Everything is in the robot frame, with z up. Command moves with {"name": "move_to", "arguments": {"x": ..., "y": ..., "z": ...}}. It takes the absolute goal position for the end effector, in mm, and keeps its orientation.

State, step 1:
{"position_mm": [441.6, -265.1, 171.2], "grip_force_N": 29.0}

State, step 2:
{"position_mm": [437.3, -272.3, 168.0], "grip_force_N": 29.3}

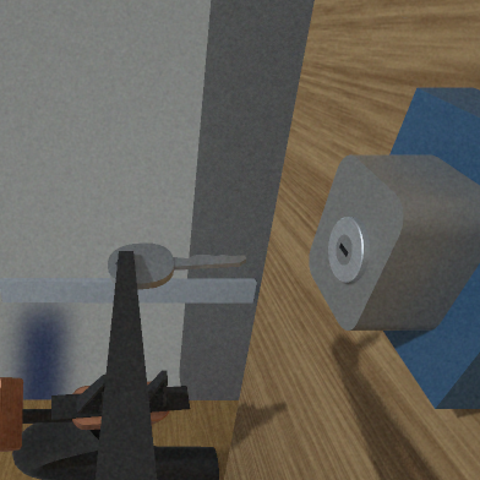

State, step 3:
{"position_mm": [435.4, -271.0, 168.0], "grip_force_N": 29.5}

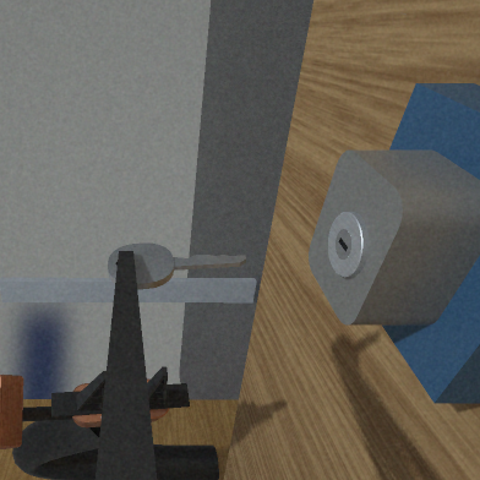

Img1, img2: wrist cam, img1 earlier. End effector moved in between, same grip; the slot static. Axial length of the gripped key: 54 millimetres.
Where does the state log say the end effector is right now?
[435.4, -271.0, 168.0]
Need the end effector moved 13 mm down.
{"name": "move_to", "arguments": {"x": 435.4, "y": -271.0, "z": 155.0}}
